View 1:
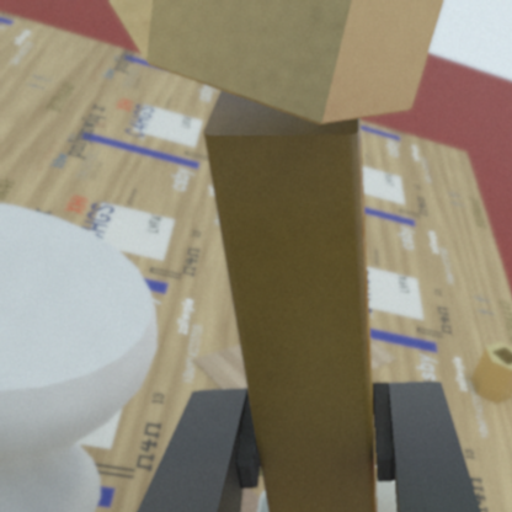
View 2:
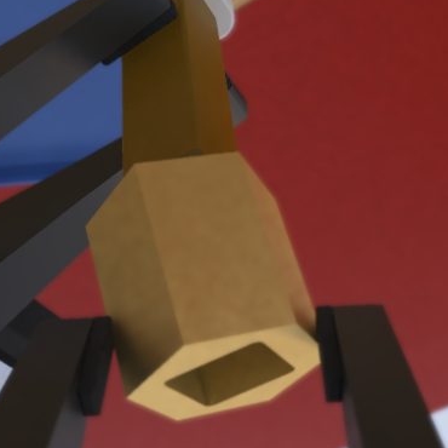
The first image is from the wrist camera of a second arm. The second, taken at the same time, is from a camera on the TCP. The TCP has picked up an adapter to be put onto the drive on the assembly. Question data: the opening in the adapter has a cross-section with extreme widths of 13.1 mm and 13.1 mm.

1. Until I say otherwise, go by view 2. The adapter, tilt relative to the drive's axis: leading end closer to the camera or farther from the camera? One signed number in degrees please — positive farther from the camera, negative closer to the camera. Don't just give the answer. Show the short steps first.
If it were straight, the adapter would be seen about 40° from end-on
It's seen about 56° from end-on
Its tail end leans 56 - 40 = 16° farther from the camera, so its leading end points closer to the camera
Answer: -16
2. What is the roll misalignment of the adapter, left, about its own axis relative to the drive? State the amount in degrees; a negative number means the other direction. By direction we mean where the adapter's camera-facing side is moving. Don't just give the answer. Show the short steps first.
Across its leading end, its midline runs from [111, 244] to [257, 175]
Matched to the drive, that would run from [116, 247] to [254, 171]
So it's rolled about 5° right
Answer: -5
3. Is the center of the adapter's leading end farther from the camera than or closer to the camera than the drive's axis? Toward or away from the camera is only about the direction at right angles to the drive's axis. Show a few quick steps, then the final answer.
View 2: leading end at [183, 210], drive at [186, 199]
View 1: leading end at [264, 58], drive at [286, 108]
Let g be the gap along the axis, d the offset away from view 2's camera, and s the offset to the right in view 2
s ≈ -0.5 mm
In view 2 it looks 1.5 mm out along the axis: 0.63 g + 0.78 d = 1.5
In view 1 it looks 3.9 mm out along the axis: 0.95 g - 0.19 d + 0.25 s = 3.9
Solving: g = 4.0 mm, d = -1.3 mm
Answer: closer
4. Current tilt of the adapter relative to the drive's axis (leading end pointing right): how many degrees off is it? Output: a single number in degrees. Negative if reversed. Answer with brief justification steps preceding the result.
Leading end at [183, 210]
20 mm back along its center line: [221, 339]
If it were straight, that would be at [192, 320]
The difference has a component of 27.4 px right
At about 8.25 px/mm, that's 27.4 / 8.25 = 3.3 mm
Its tail end leans asin(3.3 / 20) = 9° that way, so its leading end points left
Answer: -9
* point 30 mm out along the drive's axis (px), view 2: [201, 365]
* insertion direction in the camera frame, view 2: [-0.17, -0.77, 0.61]
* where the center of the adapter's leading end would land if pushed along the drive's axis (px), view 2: [181, 191]
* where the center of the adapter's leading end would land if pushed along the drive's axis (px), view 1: [270, 107]
